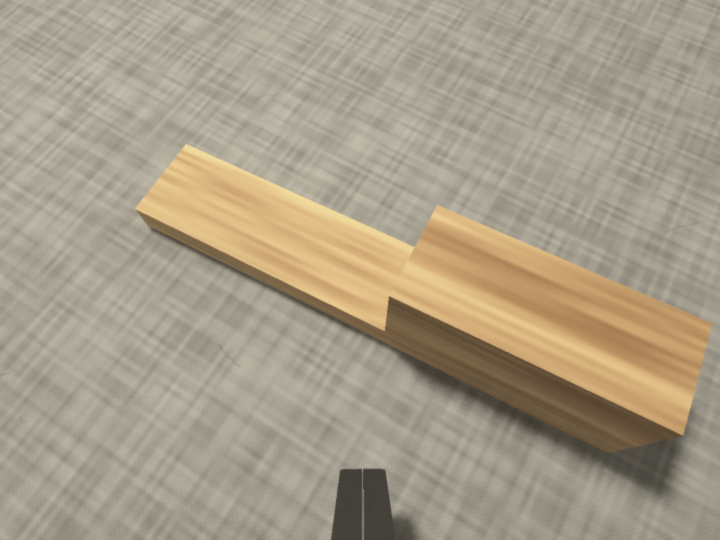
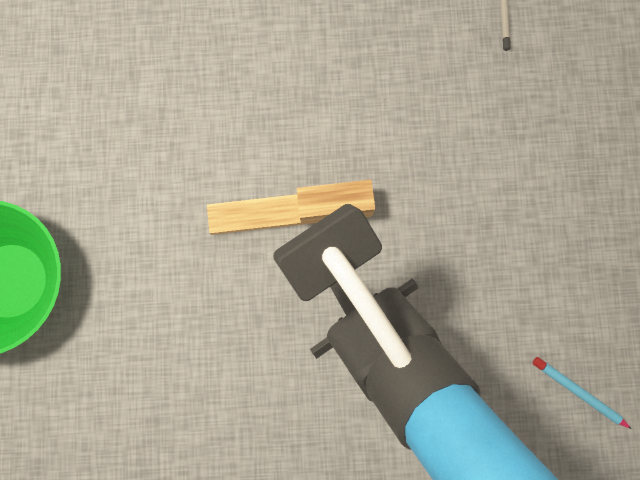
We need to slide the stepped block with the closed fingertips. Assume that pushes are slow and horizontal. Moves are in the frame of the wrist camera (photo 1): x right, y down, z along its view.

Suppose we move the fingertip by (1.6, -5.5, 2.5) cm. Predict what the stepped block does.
It slides, and turns clockwise by about 20° (seen from above).
